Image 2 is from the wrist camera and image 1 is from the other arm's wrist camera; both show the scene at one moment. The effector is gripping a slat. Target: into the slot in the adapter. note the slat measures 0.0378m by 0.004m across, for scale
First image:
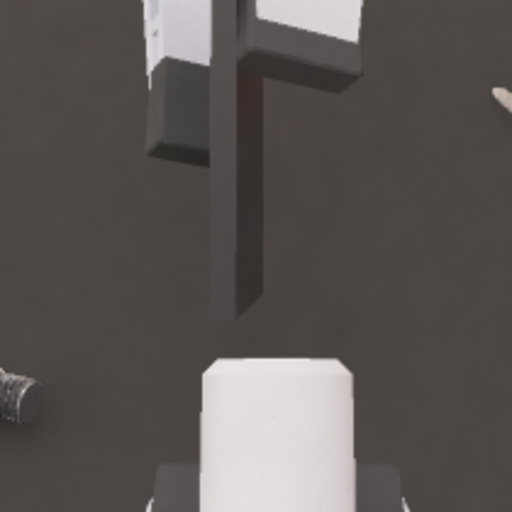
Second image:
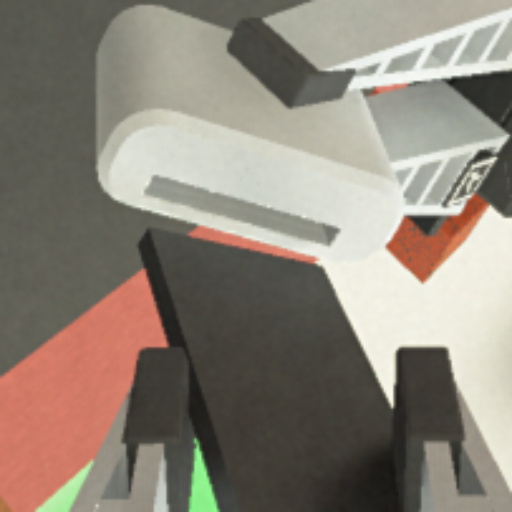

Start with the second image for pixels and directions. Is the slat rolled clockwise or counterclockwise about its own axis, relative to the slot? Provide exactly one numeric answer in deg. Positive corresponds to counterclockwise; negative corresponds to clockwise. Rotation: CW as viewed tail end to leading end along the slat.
-6

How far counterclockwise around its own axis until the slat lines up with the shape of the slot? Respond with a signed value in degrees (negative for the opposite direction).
6

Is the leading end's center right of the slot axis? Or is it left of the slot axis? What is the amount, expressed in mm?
3.2 mm left

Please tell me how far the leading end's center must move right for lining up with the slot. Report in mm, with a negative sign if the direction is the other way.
3.2

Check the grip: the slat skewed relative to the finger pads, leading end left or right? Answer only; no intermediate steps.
left

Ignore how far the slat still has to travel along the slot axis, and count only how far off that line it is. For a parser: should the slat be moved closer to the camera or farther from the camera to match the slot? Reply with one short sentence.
It should be moved closer to the camera.

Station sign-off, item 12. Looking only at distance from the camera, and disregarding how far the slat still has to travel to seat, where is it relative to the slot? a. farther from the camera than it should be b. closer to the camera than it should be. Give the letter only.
a

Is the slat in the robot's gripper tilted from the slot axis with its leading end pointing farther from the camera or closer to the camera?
closer

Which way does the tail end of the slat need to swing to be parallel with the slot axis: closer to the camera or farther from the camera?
closer

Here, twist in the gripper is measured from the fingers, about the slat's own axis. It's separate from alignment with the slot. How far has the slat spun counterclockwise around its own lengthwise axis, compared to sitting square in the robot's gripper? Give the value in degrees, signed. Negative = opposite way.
-34

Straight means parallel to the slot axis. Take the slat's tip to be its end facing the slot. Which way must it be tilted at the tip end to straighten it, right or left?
right

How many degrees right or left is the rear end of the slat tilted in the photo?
9° right.
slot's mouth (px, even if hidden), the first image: (252, 364)
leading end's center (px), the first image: (239, 306)
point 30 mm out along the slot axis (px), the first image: (254, 183)
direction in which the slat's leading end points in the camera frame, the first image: [0.00, 1.00, -0.09]
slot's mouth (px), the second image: (244, 212)
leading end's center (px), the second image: (234, 254)
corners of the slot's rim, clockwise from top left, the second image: (153, 175), (340, 229), (329, 247), (143, 195)
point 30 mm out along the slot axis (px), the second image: (268, 334)
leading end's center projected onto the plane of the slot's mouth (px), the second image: (228, 219)
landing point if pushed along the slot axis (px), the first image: (238, 364)
